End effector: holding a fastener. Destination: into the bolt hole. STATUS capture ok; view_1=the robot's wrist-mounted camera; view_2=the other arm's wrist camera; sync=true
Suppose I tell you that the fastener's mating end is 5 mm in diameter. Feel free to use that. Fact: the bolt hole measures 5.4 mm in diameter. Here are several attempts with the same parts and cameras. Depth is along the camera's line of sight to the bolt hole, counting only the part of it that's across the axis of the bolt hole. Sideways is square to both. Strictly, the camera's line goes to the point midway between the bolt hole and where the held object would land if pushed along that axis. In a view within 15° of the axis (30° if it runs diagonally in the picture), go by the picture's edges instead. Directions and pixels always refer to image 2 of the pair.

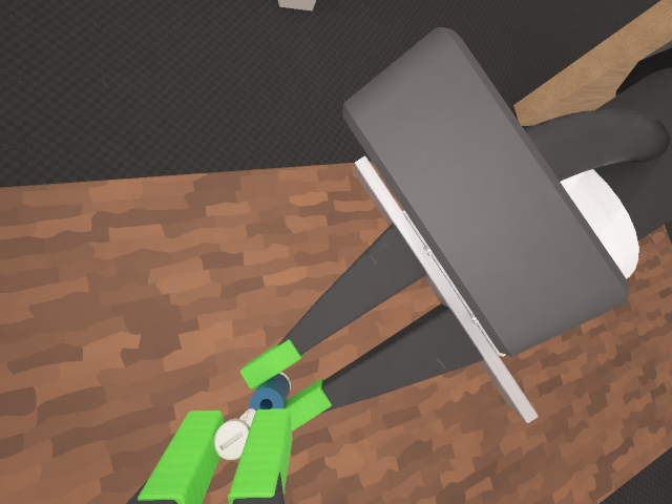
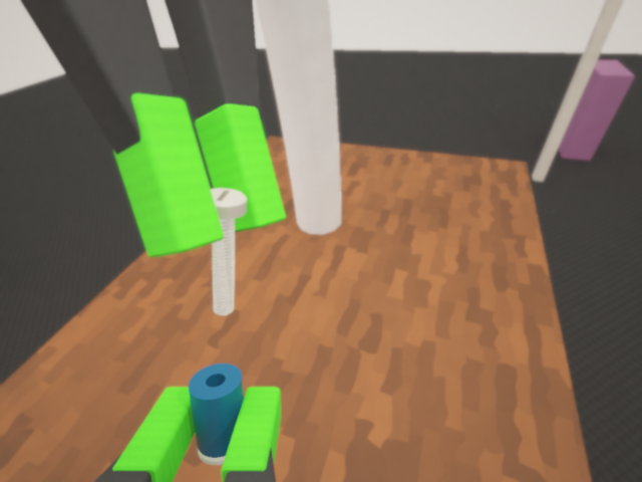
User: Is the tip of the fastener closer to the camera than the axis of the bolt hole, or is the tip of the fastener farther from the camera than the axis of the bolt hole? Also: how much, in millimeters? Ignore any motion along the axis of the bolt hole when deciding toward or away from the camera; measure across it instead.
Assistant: closer, 4.4 mm
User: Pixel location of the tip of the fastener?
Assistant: (223, 309)
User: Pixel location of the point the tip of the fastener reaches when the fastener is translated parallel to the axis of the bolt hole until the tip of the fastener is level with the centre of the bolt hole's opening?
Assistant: (231, 387)
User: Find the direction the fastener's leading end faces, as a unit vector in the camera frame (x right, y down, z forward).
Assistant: [-0.14, 0.88, 0.46]

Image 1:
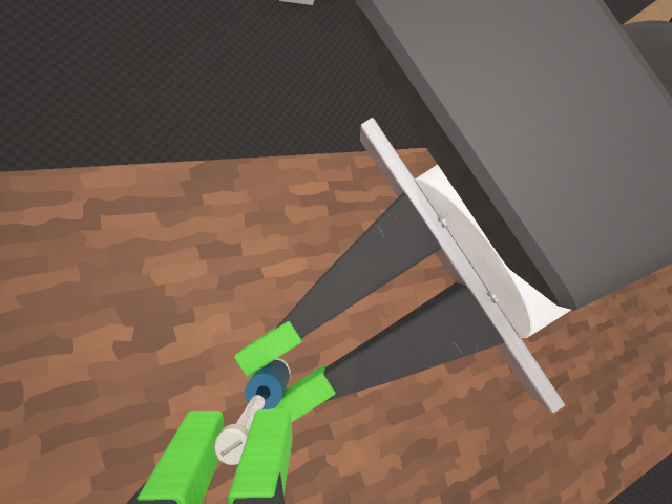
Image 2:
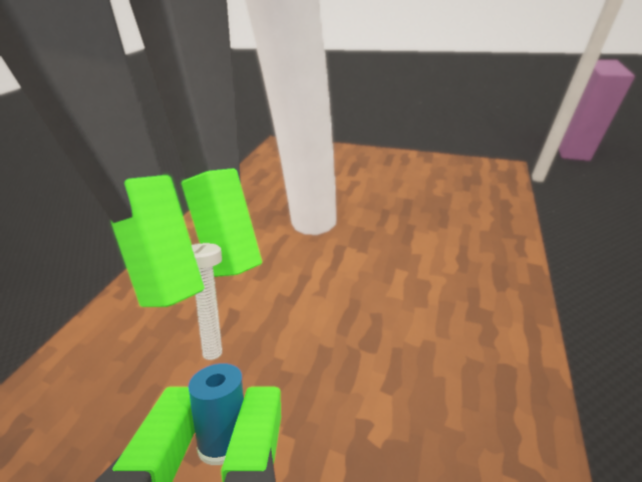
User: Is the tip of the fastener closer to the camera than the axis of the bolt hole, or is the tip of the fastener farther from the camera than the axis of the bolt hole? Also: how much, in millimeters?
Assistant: 0.0 mm
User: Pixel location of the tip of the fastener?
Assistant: (212, 354)
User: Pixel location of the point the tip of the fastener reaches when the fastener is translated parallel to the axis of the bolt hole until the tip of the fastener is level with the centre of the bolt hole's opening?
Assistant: (215, 380)
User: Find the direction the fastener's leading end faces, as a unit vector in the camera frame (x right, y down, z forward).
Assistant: [0.00, 0.95, 0.30]

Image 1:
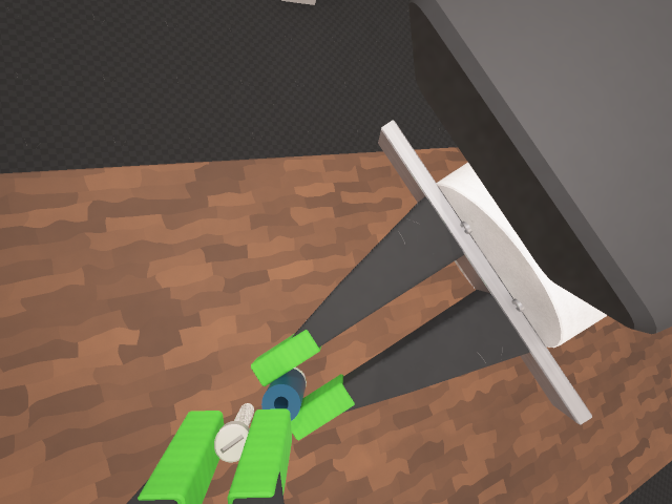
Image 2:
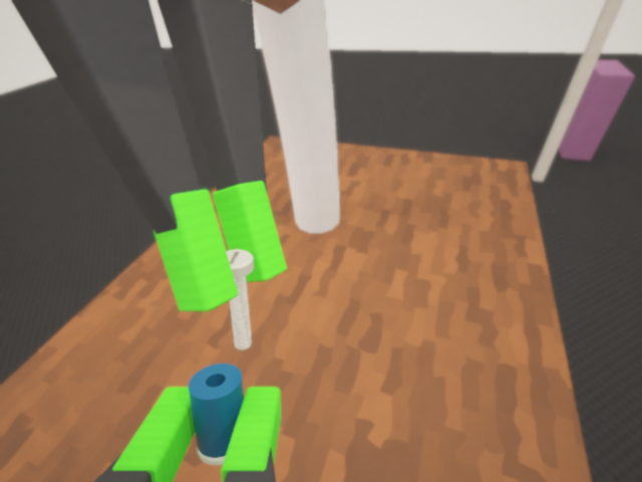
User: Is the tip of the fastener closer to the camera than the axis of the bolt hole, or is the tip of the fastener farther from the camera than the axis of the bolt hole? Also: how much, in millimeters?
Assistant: farther, 7.0 mm
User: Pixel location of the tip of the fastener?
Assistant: (243, 344)
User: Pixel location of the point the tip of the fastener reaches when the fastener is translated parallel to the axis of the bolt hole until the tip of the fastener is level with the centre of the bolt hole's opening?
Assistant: (244, 358)
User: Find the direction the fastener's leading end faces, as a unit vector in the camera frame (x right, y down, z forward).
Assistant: [-0.04, 0.89, 0.46]

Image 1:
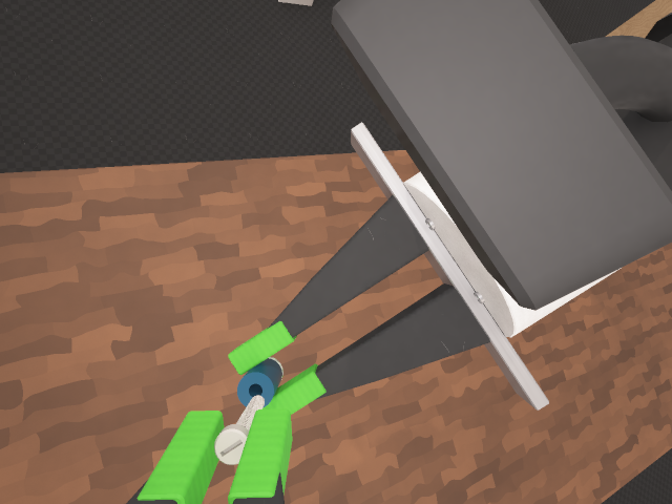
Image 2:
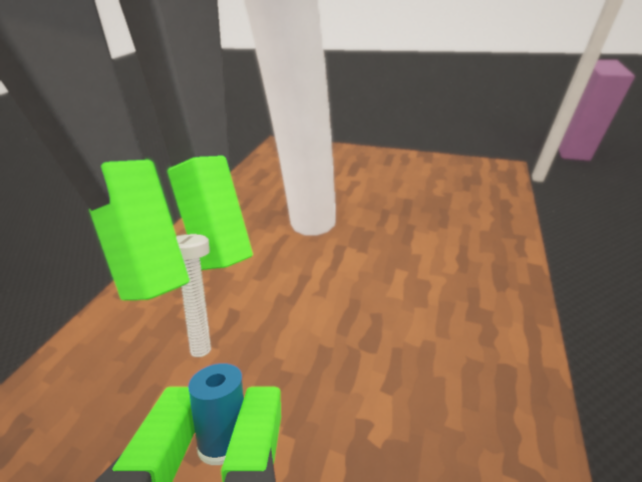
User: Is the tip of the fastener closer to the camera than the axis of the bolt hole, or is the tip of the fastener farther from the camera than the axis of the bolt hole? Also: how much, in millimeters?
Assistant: closer, 2.5 mm
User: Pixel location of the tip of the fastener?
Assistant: (200, 351)
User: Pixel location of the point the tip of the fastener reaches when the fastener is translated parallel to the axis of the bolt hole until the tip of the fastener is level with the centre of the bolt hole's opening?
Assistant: (205, 389)
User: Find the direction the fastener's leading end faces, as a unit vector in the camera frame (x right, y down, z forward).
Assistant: [0.00, 0.95, 0.30]

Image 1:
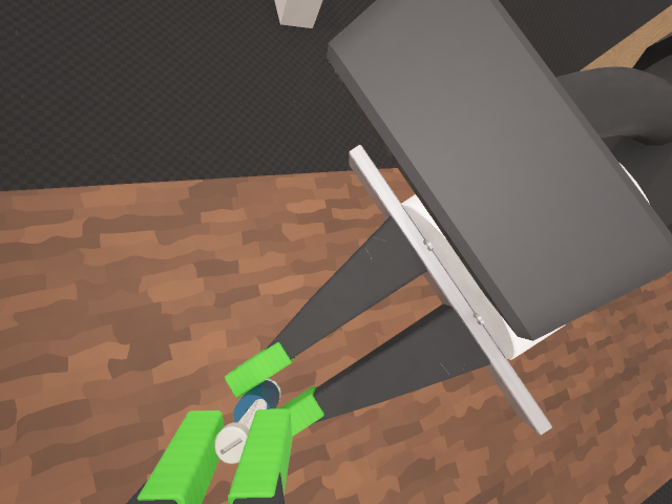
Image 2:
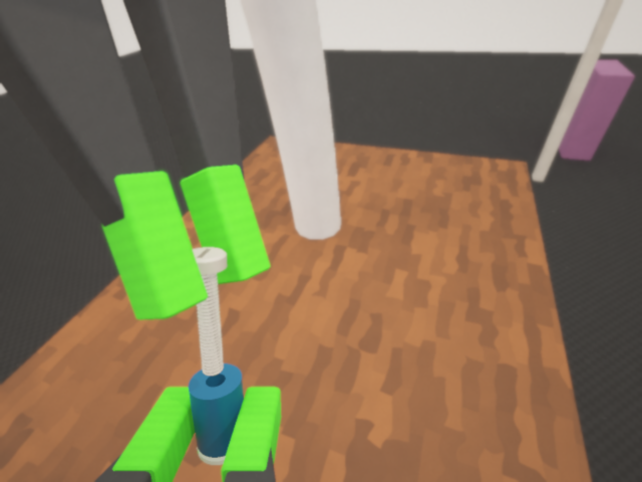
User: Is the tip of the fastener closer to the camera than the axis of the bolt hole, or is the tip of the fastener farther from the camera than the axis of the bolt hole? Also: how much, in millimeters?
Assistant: closer, 8.7 mm
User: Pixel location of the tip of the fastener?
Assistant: (213, 369)
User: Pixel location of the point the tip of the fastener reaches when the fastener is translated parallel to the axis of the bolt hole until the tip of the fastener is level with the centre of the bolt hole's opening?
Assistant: (216, 402)
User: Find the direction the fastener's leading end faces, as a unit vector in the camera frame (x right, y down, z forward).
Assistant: [-0.03, 0.96, 0.28]
